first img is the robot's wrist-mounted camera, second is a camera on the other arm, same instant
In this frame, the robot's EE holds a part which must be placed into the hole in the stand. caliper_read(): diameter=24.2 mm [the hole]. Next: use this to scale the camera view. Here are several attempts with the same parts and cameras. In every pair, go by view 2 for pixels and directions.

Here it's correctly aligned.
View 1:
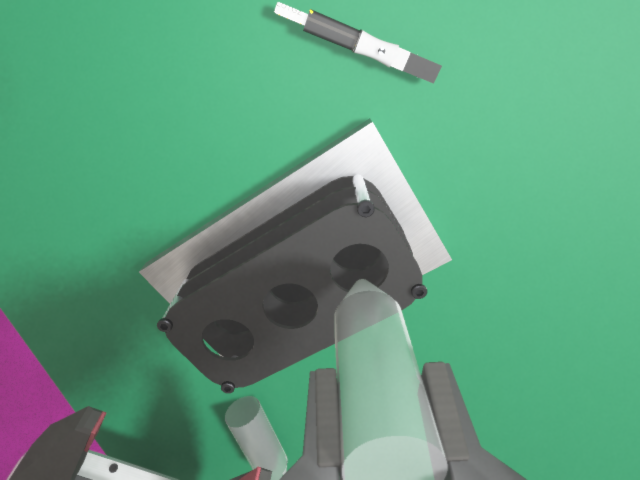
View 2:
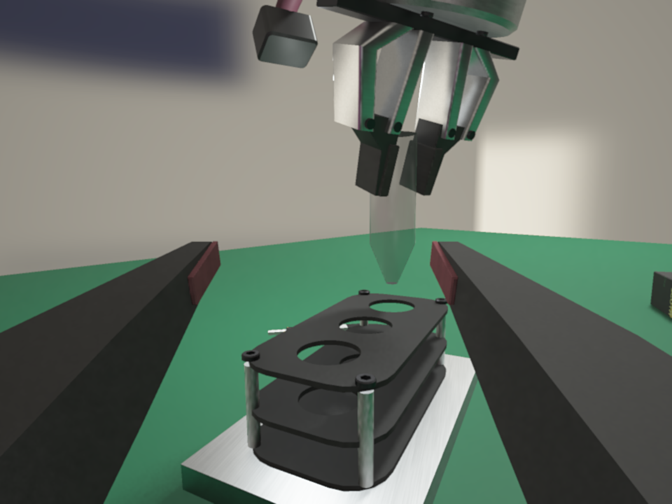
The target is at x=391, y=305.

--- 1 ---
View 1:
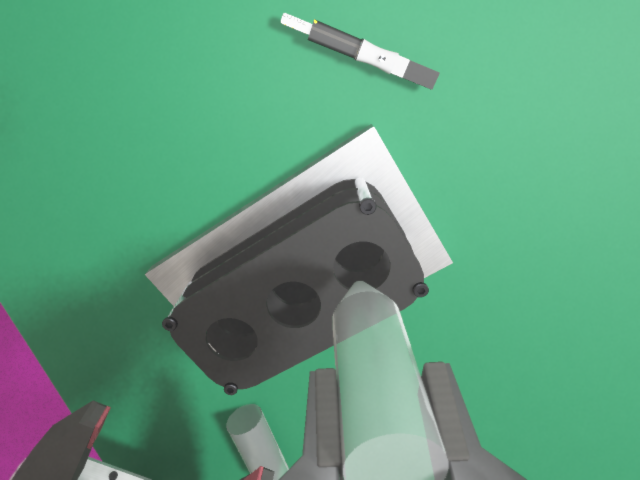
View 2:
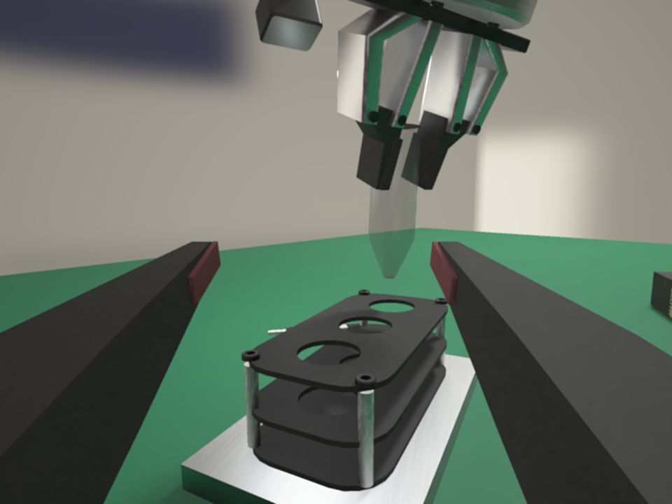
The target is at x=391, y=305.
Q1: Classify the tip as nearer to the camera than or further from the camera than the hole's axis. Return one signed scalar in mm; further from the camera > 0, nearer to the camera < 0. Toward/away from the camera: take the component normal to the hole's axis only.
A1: -1.8
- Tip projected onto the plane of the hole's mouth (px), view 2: x=389, y=306
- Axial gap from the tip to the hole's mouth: 15.3 mm

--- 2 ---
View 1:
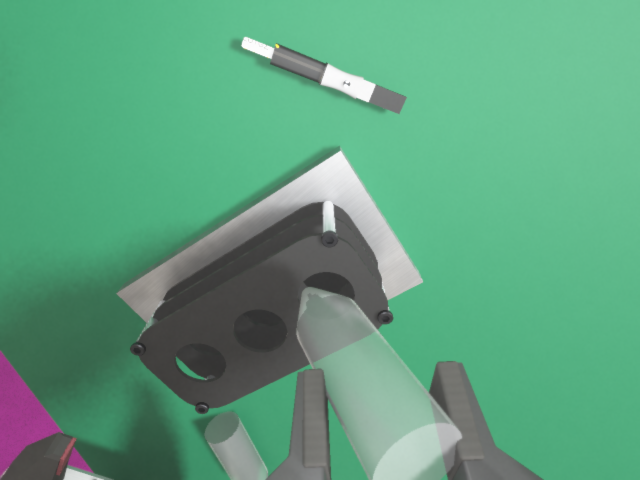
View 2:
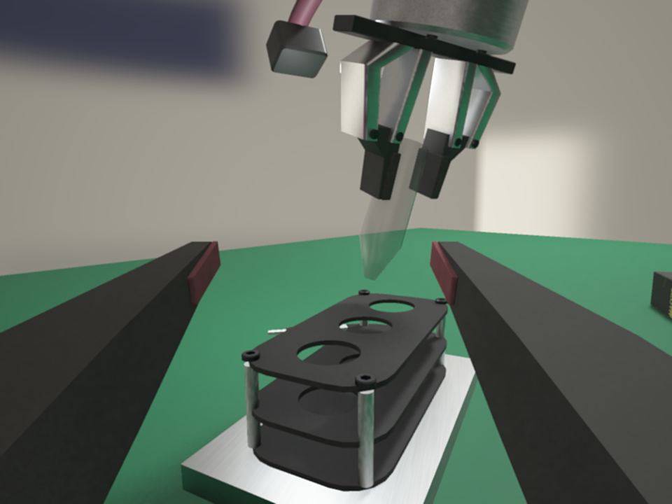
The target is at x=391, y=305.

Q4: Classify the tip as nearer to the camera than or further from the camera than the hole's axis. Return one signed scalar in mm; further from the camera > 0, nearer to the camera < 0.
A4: 4.2
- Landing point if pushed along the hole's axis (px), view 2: x=369, y=302
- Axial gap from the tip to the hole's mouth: 13.0 mm

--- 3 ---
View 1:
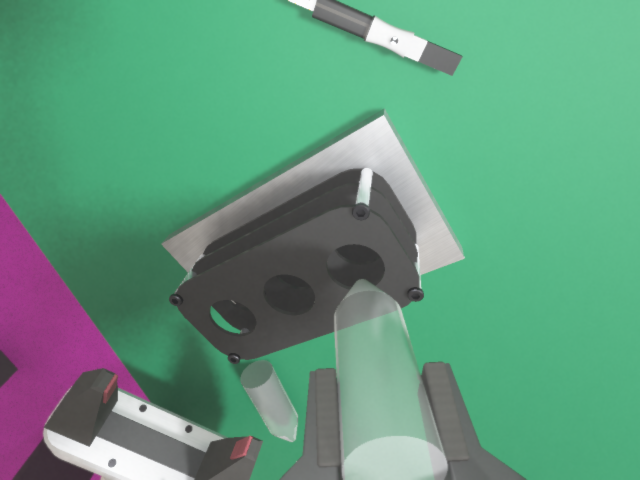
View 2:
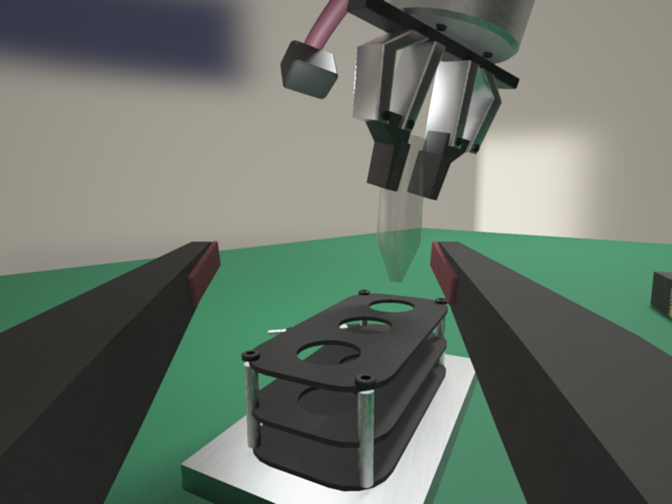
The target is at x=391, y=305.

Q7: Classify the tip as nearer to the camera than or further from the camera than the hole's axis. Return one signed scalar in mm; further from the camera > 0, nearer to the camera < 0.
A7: 3.1
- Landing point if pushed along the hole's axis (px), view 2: x=395, y=303
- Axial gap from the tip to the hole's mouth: 11.9 mm

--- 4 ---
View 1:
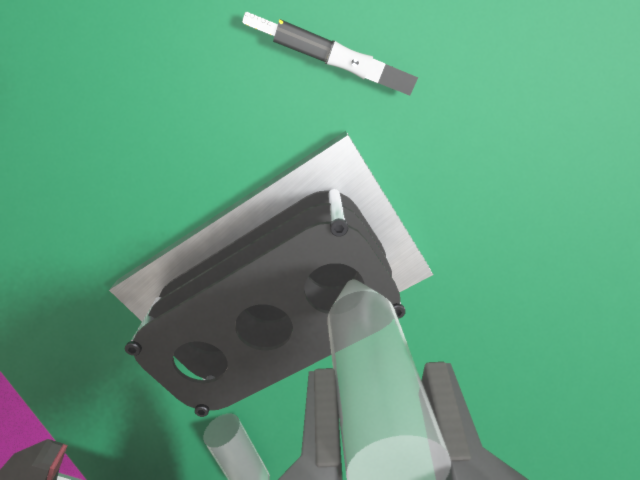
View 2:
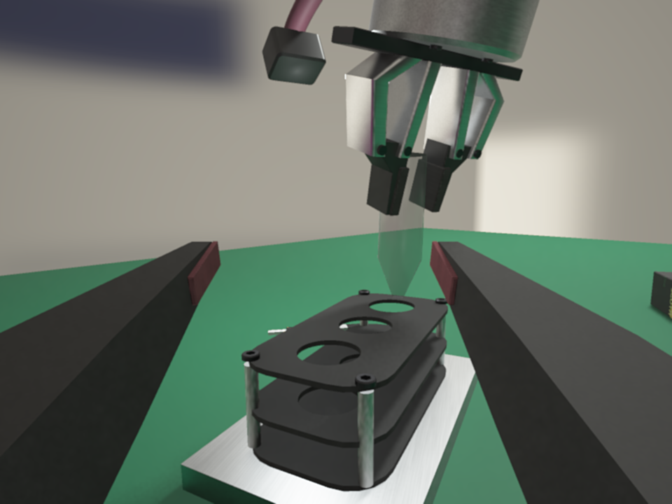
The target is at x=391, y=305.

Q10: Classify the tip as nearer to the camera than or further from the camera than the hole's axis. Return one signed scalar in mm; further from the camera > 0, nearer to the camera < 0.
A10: 7.1
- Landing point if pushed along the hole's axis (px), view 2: x=397, y=301
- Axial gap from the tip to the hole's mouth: 2.8 mm
